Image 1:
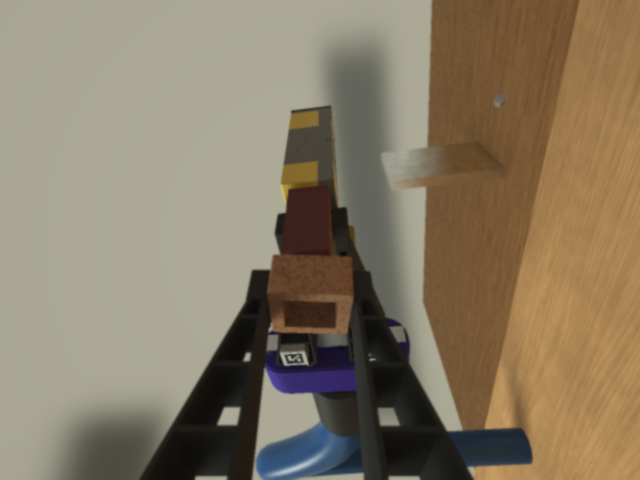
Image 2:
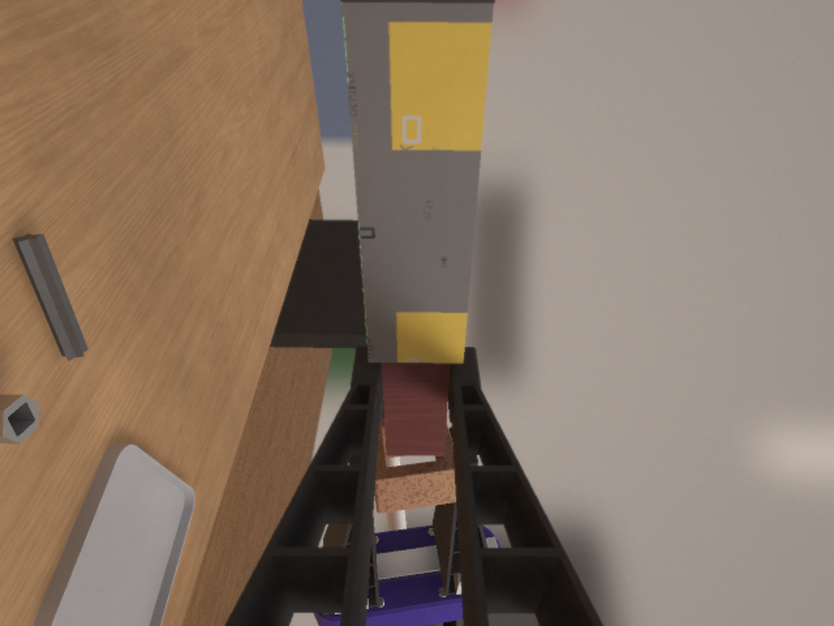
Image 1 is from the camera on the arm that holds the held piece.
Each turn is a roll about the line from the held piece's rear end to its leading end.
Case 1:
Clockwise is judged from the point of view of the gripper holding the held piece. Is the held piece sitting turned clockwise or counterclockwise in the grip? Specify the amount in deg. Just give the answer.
0°
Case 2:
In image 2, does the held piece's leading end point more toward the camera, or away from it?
toward
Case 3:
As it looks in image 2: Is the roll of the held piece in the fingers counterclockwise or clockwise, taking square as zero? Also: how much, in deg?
0°
